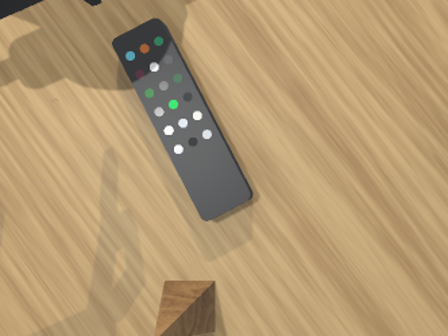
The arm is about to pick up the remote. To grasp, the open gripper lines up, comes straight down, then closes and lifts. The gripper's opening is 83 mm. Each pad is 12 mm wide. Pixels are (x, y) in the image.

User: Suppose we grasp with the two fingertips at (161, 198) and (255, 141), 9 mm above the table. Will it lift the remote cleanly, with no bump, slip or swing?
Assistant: Yes
